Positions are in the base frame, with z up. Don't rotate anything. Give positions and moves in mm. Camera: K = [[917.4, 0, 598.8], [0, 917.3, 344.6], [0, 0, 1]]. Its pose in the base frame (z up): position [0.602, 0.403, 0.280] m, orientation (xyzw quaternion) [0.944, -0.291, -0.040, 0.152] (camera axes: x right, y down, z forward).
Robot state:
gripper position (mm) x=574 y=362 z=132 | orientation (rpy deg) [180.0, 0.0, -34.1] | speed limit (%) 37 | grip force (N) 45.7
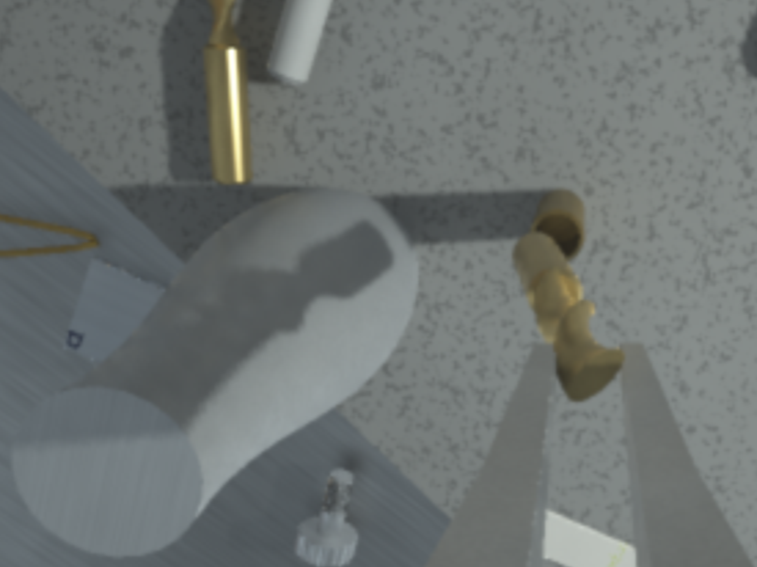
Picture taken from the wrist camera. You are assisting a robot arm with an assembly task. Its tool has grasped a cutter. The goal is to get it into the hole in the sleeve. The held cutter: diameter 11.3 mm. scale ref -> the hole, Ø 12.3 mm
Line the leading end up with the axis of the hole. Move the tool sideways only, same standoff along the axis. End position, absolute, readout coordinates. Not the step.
x=577 y=359 z=132
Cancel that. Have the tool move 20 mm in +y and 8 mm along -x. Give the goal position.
x=566 y=382 z=132
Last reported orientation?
[180.0, 0.0, -34.1]
